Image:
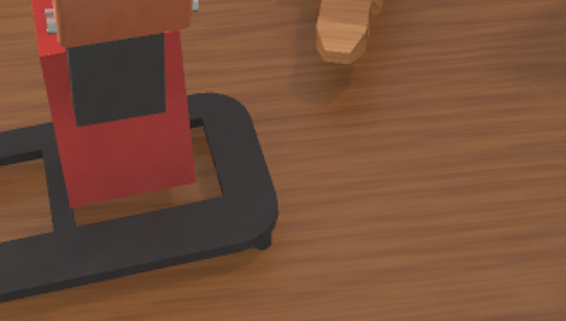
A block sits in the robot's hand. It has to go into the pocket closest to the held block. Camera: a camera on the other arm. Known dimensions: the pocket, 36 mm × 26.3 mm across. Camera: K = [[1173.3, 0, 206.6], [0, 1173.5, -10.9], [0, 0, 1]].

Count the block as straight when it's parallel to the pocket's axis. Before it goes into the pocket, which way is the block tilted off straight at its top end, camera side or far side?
Far side
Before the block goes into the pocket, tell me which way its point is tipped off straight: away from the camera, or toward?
Toward
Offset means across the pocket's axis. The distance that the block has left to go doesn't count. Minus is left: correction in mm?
3.3 mm
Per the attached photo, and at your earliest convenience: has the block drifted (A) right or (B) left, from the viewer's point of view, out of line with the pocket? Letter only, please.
B
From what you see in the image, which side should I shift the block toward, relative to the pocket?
The right
